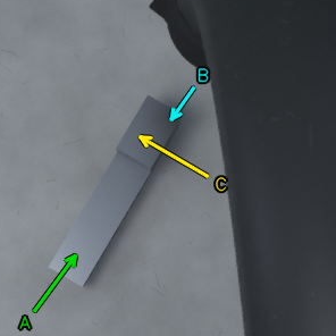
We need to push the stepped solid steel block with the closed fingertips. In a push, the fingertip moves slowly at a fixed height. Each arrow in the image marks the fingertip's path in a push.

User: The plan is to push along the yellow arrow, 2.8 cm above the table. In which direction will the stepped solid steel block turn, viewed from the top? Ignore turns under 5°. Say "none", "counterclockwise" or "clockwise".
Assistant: counterclockwise
